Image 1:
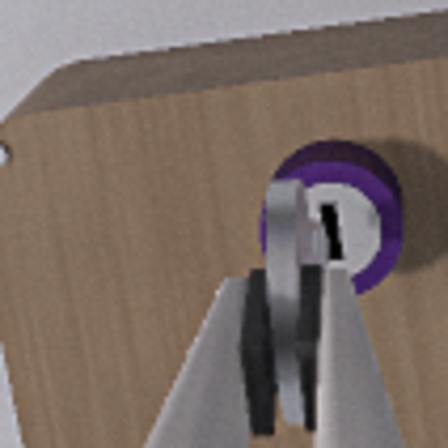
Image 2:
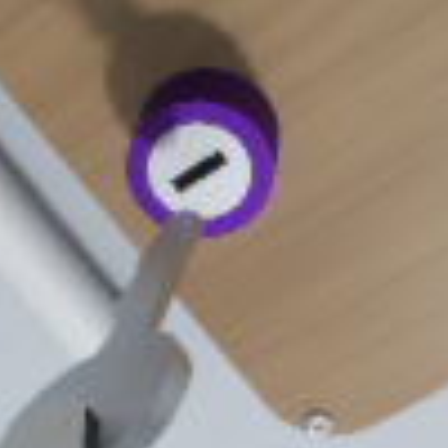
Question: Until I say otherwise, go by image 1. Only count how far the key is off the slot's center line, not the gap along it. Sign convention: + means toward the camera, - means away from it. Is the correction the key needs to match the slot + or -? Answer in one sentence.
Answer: The correction is -.
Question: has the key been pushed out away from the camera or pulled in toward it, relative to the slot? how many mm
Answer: pulled in toward the camera, 2 mm
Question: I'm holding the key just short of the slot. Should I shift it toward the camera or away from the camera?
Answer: I should shift it away from the camera.
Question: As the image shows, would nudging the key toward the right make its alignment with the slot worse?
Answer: No
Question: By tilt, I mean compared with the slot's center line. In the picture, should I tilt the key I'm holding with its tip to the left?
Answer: Yes
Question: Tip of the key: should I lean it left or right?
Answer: Left.
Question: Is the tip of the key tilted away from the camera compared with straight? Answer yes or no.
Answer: yes
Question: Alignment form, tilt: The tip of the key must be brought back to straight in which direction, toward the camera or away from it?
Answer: The tip must be brought back 8.1° toward the camera.
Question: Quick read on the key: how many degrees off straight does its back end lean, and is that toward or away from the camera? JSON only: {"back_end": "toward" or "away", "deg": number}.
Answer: {"back_end": "toward", "deg": 8.1}
